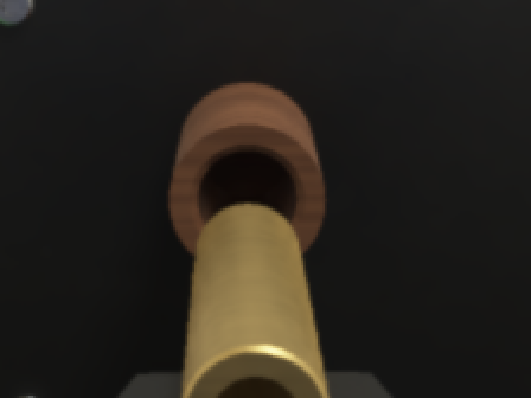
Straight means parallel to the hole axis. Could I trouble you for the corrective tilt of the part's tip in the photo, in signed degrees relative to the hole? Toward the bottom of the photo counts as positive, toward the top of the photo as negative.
-2°

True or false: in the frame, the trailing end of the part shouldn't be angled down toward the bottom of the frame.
False
